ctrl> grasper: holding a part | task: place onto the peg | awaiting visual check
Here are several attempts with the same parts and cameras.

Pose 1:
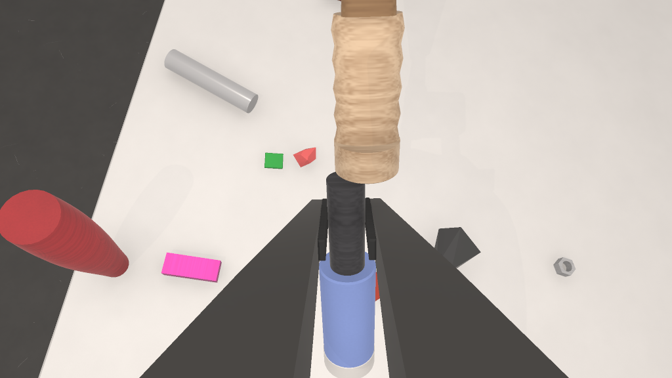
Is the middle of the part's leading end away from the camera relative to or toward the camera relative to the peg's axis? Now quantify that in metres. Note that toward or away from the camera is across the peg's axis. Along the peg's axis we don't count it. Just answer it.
Away, 0.0058 m

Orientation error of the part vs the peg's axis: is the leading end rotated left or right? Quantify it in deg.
0°

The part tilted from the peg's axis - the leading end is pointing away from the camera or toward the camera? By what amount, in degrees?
0°

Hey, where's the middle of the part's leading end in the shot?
(366, 168)

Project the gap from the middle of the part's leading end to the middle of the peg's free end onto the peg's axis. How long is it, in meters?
0.0005 m

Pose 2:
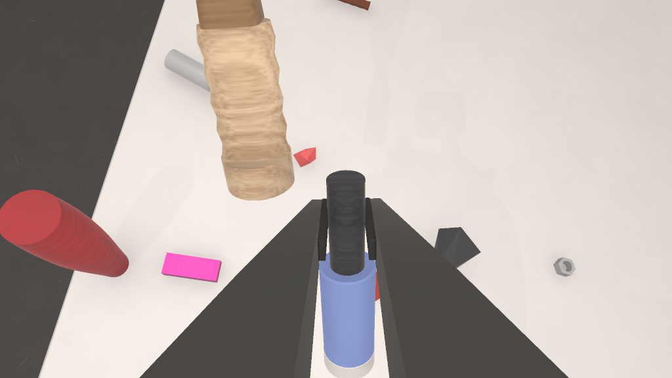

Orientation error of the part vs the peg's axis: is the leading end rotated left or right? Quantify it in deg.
Right, 2°

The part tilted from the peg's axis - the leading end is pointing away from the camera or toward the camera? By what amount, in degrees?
Away, 2°

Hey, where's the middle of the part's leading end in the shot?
(261, 182)

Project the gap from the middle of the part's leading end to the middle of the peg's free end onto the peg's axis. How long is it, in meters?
0.0006 m

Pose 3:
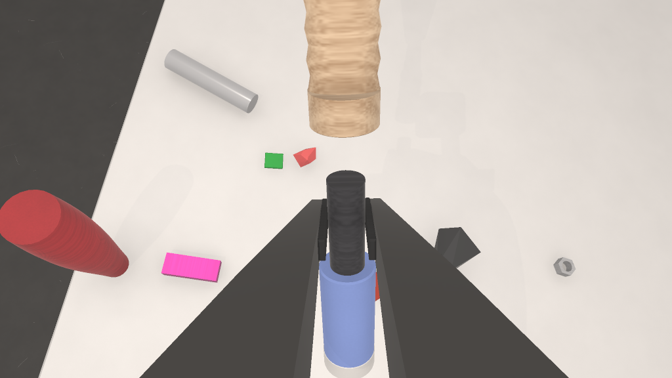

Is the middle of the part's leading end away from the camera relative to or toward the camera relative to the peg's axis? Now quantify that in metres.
0.0000 m

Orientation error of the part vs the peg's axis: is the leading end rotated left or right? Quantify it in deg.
0°

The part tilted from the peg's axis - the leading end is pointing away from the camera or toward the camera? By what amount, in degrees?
0°

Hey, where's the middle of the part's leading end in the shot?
(344, 124)

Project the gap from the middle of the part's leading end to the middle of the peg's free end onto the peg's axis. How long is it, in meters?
0.0179 m

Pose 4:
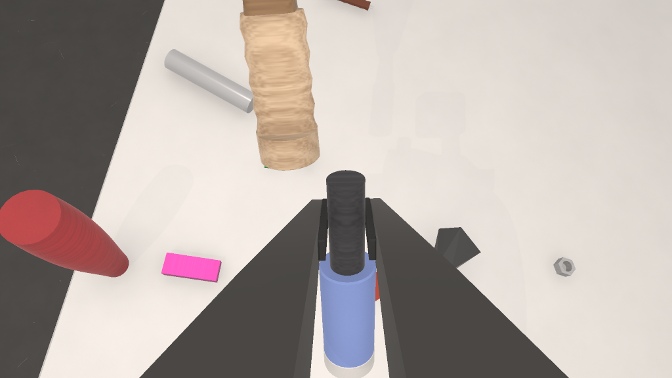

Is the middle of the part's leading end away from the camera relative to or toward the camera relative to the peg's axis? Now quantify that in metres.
Away, 0.0170 m

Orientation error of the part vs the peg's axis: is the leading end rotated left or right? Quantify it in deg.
Right, 2°

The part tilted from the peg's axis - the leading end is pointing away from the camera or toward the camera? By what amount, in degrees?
0°

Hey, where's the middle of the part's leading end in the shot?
(290, 156)

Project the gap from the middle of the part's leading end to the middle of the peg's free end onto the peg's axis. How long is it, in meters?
0.0005 m

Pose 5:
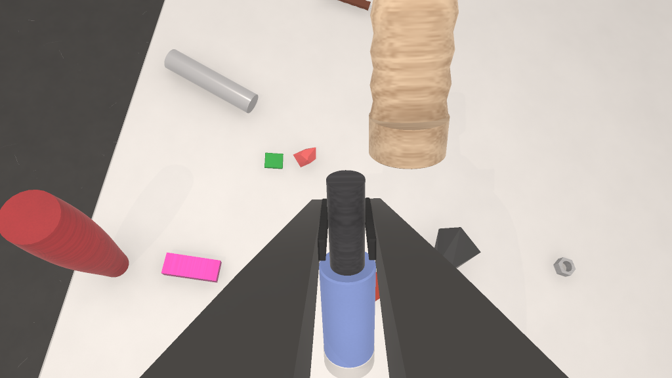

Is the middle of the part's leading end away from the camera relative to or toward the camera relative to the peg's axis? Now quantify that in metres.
Toward, 0.0112 m

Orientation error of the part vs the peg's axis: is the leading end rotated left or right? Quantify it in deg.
0°

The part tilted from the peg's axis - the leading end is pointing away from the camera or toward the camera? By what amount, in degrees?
0°

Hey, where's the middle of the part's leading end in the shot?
(406, 152)

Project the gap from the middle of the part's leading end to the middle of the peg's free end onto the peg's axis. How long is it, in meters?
0.0145 m

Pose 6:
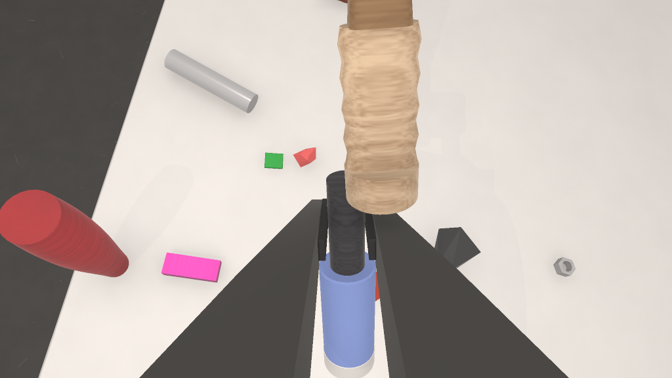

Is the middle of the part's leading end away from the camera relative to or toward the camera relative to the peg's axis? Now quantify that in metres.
Toward, 0.0107 m

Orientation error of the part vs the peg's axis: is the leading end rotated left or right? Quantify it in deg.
Right, 2°

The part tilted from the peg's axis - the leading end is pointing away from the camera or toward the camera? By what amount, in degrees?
0°

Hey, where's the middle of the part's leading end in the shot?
(381, 195)

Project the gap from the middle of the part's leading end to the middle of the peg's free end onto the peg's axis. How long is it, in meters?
0.0005 m

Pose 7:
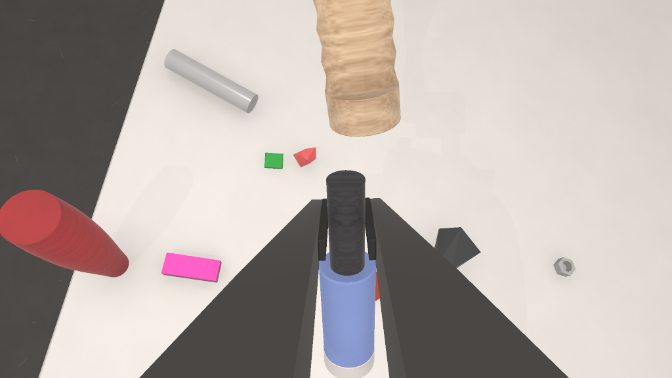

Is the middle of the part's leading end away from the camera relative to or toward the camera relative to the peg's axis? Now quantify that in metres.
Toward, 0.0005 m

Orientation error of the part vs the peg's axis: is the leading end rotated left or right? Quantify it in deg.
Right, 6°

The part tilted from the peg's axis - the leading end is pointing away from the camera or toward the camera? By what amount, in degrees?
Away, 2°

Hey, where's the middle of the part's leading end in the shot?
(365, 121)

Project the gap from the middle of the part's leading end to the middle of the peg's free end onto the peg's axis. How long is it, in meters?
0.0189 m

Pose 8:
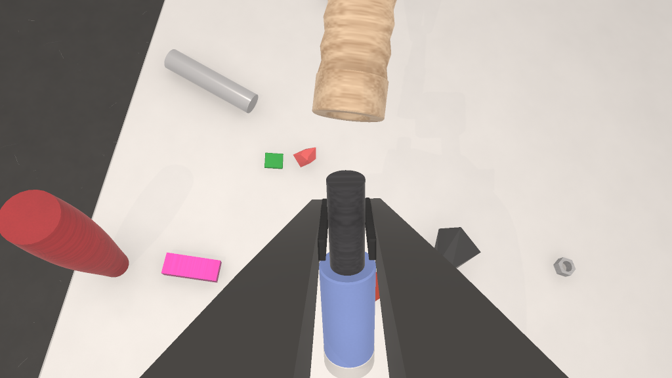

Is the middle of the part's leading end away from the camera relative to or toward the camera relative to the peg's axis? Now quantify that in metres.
Toward, 0.0025 m

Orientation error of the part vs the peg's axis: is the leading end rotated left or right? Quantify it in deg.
Left, 8°

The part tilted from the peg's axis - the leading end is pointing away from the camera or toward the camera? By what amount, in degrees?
Toward, 28°

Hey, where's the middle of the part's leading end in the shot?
(348, 116)

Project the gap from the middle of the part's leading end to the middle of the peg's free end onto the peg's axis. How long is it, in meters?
0.0212 m
